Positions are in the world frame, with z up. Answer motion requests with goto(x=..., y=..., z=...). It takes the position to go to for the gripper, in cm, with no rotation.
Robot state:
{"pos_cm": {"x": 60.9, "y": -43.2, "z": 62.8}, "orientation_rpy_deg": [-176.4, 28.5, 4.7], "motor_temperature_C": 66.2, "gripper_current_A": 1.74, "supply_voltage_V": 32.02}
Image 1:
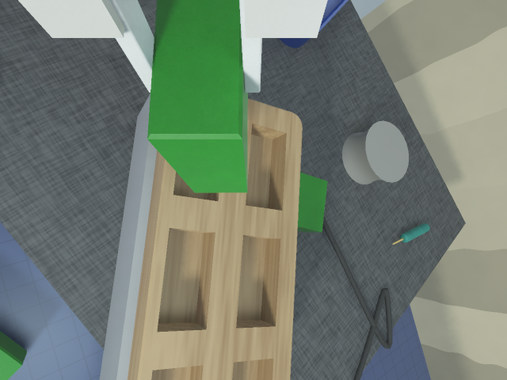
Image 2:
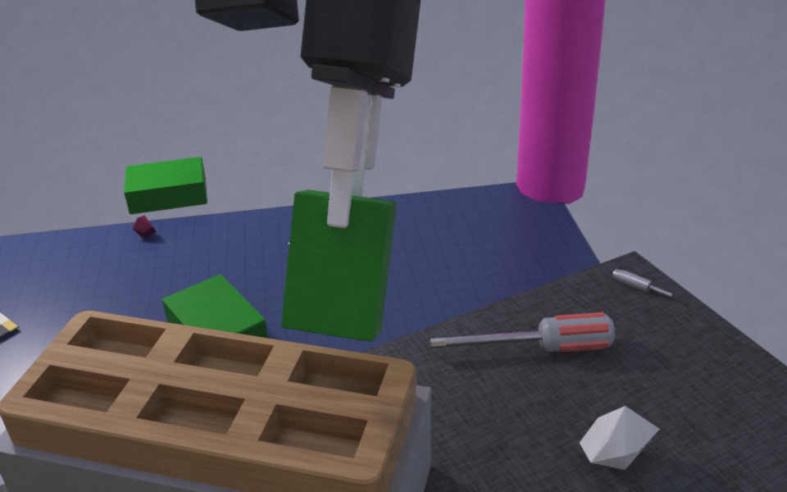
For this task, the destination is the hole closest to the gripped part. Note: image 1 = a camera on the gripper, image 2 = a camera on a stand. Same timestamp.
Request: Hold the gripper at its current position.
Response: goto(x=60.9, y=-43.2, z=62.8)

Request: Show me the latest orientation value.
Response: [-176.4, 28.5, 4.7]
